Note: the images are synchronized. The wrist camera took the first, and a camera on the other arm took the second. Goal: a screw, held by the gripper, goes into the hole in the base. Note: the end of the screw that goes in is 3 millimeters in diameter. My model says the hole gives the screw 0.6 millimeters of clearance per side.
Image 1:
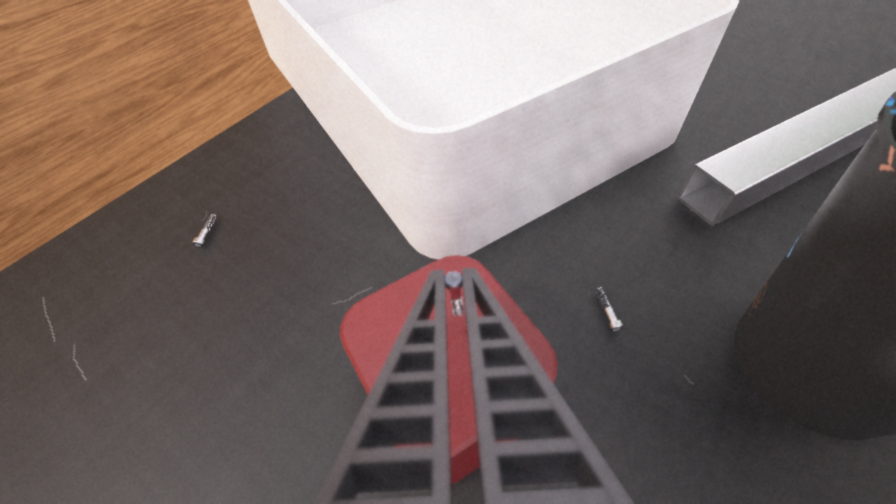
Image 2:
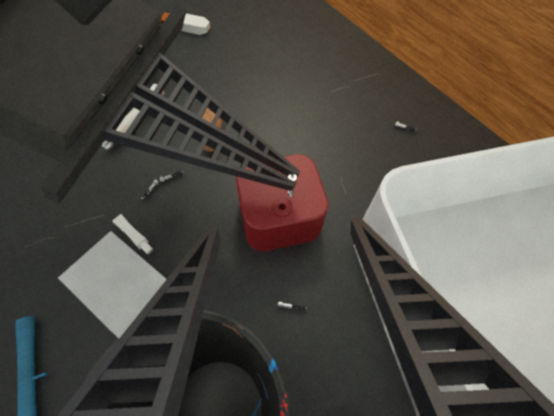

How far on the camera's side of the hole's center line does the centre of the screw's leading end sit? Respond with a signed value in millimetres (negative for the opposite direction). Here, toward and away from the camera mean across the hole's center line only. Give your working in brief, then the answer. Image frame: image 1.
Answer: Image 1: bottom at [458, 311], hole at [487, 323]
Image 2: bottom at [290, 194], hole at [282, 206]
Let g be the gap along the axis, d the offset away from image 1's camera, and s the offset to the right in image 1
s ≈ -8.0 mm
In image 1 it looks 2.6 mm out along the axis: 0.47 g + 0.88 d + 0.06 s = 2.6
In image 2 it looks 7.2 mm out along the axis: 0.49 g - 0.26 d - 0.83 s = 7.2
Solving: g = 2.3 mm, d = 2.3 mm
Answer: -2.3
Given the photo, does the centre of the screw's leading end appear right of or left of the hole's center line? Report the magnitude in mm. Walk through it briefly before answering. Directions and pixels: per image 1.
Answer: Bottom at [458, 311], hole at [487, 323]
Gap along the axis ≈ 2.4 mm
Pushed straight in, it lands at [458, 316]
Its miss has a component of 28.8 px left
Scale that way ≈ 3.58 px/mm
Offset = 28.8 / 3.58 = 8.0 mm
Answer: left, 8.0 mm
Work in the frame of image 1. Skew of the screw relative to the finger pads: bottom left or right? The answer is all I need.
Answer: right
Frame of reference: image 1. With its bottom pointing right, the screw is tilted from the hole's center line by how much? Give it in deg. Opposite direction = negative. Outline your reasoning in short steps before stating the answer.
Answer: Bottom at [458, 311]
10 mm back along its center line: [455, 292]
If it were straight, that would be at [457, 292]
The difference has a component of 1.9 px left
At about 3.86 px/mm, that's 1.9 / 3.86 = 0.5 mm
Its tail end leans asin(0.5 / 10) = 3° that way, so its bottom points right
Answer: 3
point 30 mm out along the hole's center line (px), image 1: [491, 259]
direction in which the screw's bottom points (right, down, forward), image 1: [0.10, 0.61, 0.79]
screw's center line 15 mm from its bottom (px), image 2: [292, 179]
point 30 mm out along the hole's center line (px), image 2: [283, 177]
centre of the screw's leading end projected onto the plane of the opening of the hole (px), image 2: [290, 196]
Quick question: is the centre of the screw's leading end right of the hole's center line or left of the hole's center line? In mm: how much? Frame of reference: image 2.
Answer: right, 4.4 mm
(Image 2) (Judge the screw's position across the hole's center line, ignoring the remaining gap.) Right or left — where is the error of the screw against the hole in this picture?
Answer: Right
